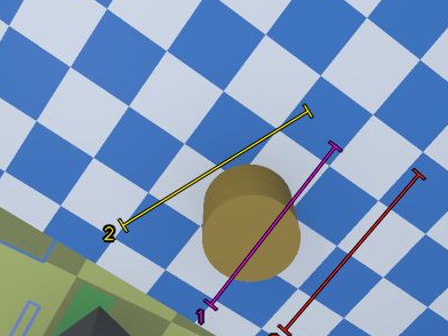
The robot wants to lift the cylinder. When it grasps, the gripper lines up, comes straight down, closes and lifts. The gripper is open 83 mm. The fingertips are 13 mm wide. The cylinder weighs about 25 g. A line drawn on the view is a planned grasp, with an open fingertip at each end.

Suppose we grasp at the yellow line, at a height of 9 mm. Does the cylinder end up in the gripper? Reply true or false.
false
